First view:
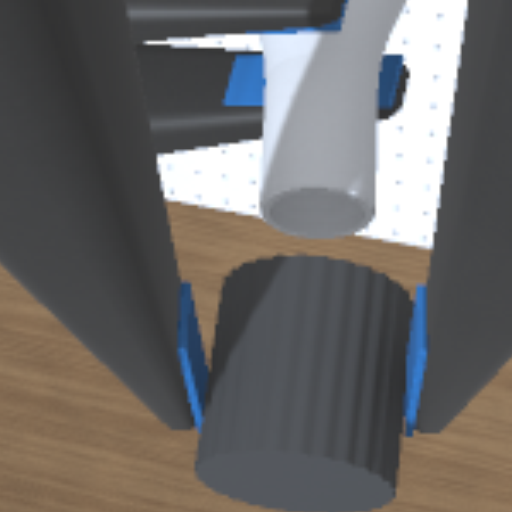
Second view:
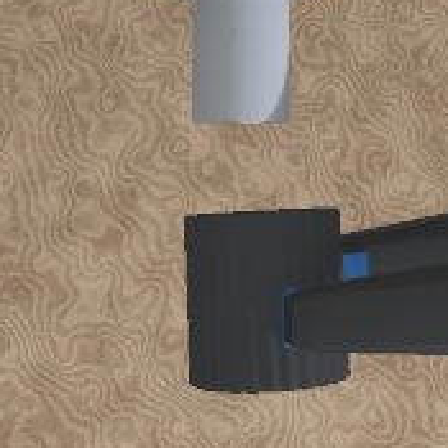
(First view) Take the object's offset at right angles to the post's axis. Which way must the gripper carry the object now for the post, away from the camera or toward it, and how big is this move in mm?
Away from the camera, 3.1 mm.
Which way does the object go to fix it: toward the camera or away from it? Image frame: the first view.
Away from the camera, 3.1 mm.
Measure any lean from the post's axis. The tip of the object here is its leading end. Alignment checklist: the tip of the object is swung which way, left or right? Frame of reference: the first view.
right
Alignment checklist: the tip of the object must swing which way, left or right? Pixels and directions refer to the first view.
left
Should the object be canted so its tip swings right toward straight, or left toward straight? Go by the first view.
Left
